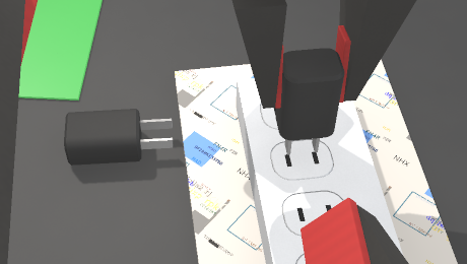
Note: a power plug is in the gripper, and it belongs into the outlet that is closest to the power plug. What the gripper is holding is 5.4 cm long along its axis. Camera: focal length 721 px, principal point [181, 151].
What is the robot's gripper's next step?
Tilt the power plug's top 3° nearer to the camera, pivoting on its lower end. Shift the power plug 1.1 mm to the right and 3.8 mm nearer to the camera. Then guide it straight in.

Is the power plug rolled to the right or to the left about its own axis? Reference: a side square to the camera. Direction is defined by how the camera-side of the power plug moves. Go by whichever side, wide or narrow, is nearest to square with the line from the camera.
Right

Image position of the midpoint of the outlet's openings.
[301, 159]

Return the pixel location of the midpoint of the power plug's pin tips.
[301, 148]

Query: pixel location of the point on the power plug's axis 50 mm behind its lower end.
[311, 69]

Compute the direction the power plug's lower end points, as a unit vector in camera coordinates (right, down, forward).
[0.04, 0.65, 0.76]

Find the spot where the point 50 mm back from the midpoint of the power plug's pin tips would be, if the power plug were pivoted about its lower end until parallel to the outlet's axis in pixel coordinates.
[312, 74]

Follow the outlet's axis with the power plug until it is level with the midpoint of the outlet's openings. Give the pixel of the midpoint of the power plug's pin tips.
[300, 152]
